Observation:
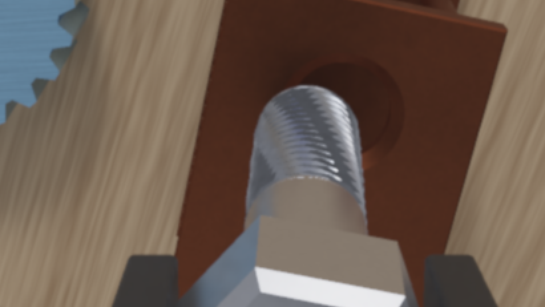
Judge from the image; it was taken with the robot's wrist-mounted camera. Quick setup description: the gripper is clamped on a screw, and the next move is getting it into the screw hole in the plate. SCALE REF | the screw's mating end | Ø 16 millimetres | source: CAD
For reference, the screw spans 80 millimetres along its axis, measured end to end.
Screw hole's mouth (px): (341, 114)
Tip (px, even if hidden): (306, 132)
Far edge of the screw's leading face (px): (312, 175)
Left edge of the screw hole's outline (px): (290, 121)
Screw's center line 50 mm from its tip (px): (305, 269)
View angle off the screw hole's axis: 17.4 degrees
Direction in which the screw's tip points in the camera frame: [0.03, -0.37, 0.93]
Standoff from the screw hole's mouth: 8.7 mm
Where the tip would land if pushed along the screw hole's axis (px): (305, 115)
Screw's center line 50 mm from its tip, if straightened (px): (317, 262)
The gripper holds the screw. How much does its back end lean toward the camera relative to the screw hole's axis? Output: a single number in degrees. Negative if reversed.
-0.8
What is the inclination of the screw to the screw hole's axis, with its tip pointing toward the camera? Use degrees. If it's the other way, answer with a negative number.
+0.8
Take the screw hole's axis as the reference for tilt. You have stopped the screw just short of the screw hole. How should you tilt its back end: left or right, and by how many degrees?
Right, 1.8°
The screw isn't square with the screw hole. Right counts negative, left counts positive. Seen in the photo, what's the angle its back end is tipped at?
1.8°
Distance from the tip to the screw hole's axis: 5.7 mm
